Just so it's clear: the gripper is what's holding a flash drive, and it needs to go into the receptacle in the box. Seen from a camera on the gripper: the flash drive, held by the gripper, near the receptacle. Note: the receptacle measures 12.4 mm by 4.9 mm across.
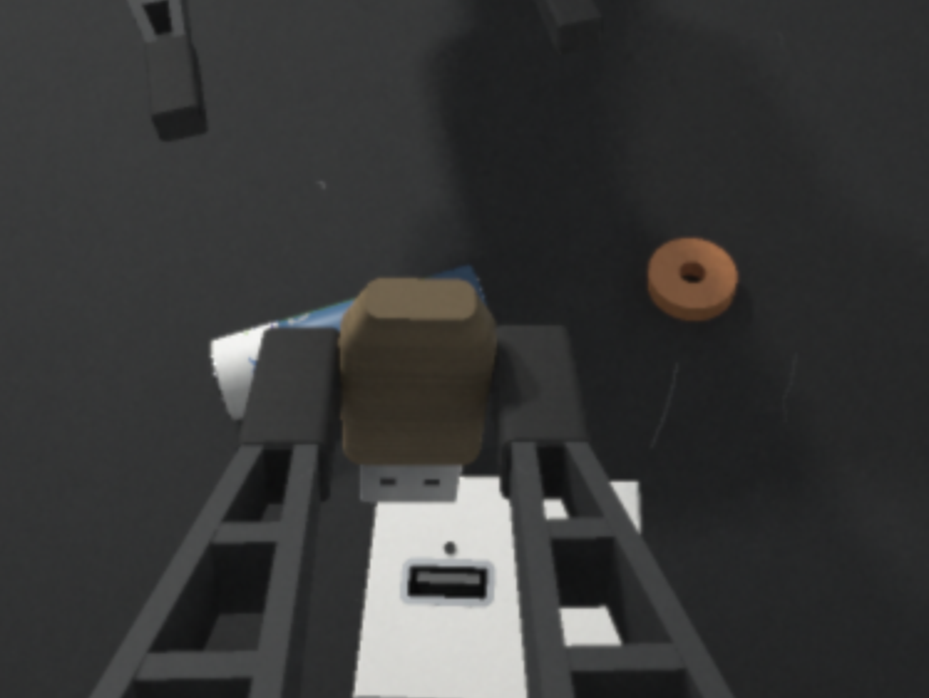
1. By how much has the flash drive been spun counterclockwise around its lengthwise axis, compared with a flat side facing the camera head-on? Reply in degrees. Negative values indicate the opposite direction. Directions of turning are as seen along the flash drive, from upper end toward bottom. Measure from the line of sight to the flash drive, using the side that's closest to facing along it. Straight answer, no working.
3
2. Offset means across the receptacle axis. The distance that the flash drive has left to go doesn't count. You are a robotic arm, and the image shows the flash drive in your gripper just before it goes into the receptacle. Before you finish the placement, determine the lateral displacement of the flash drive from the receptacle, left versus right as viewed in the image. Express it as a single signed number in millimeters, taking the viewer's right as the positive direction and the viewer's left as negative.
-2.3 mm
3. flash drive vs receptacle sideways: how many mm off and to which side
2.3 mm, left
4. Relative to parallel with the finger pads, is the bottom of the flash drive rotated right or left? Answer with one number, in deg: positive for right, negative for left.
-2
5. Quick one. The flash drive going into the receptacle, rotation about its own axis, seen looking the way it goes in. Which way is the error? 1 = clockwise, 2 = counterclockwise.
2
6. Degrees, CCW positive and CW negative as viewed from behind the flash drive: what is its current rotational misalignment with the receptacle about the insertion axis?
5°
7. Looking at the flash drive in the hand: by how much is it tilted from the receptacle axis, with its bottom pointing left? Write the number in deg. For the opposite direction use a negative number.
8
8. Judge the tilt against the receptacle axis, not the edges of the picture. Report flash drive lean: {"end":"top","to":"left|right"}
{"end":"top","to":"right"}
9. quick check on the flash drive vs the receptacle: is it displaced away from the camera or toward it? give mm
toward the camera, 2.0 mm
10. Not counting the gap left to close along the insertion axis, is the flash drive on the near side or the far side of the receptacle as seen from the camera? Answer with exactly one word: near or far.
near
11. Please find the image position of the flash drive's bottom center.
(409, 486)
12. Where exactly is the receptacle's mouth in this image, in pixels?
(447, 582)
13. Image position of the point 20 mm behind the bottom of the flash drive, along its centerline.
(414, 404)
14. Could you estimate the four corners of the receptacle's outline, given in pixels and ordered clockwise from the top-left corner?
(409, 564), (488, 567), (486, 599), (406, 596)
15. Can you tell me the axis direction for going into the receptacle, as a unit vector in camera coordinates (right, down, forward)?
[0.07, 0.68, 0.73]
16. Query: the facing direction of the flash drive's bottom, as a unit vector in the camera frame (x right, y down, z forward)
[-0.07, 0.69, 0.72]
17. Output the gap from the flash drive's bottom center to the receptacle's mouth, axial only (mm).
38.7
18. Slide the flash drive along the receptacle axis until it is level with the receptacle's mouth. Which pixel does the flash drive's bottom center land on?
(435, 599)
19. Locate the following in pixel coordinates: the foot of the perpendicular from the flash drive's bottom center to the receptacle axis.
(423, 467)
